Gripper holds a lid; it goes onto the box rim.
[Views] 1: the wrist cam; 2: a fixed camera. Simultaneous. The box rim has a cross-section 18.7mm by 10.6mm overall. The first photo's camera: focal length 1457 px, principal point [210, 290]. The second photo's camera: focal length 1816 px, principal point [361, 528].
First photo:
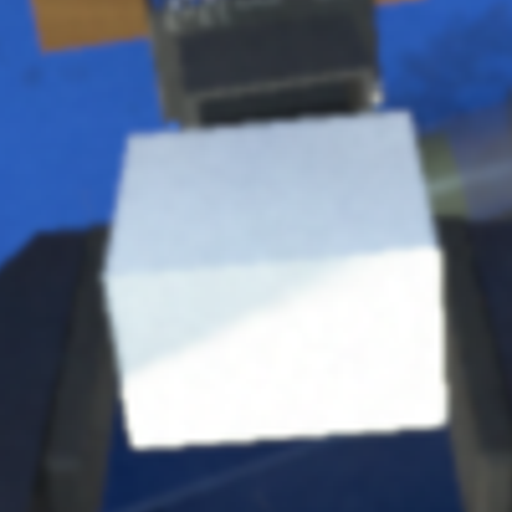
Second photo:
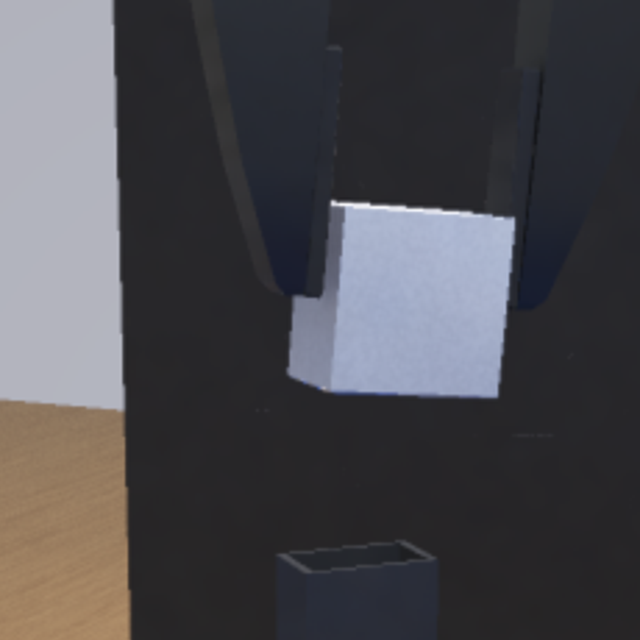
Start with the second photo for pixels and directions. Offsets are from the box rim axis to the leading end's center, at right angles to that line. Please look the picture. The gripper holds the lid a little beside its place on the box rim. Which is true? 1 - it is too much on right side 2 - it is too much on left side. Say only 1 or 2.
1

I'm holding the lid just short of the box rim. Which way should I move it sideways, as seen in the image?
Left.

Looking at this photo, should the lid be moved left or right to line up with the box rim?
It should be moved left.

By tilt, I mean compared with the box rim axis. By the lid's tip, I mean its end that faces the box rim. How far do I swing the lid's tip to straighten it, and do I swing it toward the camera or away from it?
3°, away from the camera

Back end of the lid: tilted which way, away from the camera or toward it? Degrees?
Away from the camera, 3°

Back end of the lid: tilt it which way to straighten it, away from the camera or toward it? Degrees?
Toward the camera, 3°

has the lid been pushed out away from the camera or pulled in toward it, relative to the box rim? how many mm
pulled in toward the camera, 3 mm

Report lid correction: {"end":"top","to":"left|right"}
{"end":"top","to":"left"}
